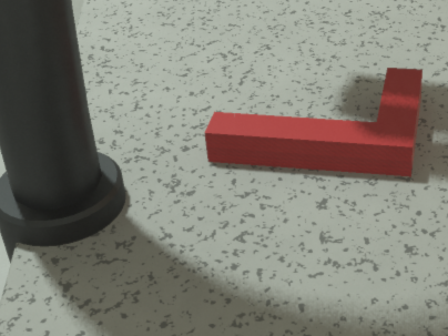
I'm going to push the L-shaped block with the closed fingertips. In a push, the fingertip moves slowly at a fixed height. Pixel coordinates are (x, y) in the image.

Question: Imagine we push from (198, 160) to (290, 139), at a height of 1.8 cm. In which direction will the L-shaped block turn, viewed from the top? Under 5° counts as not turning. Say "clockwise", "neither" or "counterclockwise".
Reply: clockwise
